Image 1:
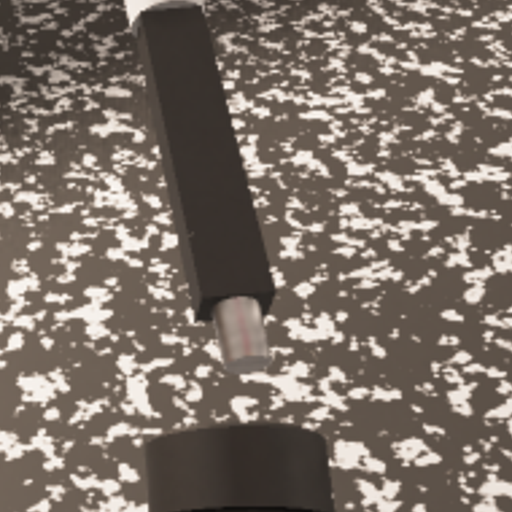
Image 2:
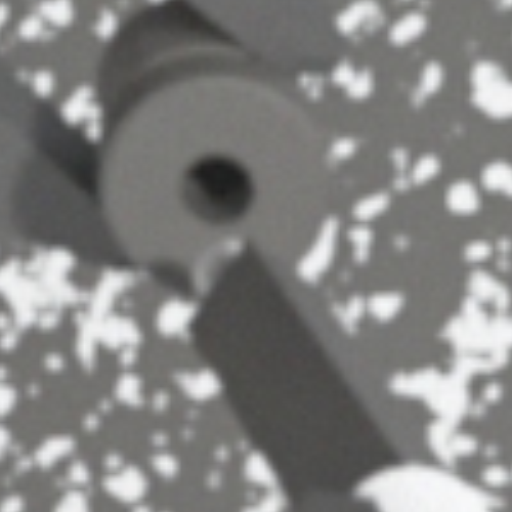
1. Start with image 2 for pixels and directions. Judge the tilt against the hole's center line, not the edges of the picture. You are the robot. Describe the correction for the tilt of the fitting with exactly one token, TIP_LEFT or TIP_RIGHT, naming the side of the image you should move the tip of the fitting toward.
TIP_RIGHT
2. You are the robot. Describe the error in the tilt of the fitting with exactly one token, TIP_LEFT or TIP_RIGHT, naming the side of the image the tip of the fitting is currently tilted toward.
TIP_LEFT
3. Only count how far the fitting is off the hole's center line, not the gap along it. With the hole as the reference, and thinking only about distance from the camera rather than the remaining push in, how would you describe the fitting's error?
Further from the camera than the target
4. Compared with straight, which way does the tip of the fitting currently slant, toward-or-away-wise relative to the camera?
Toward the camera
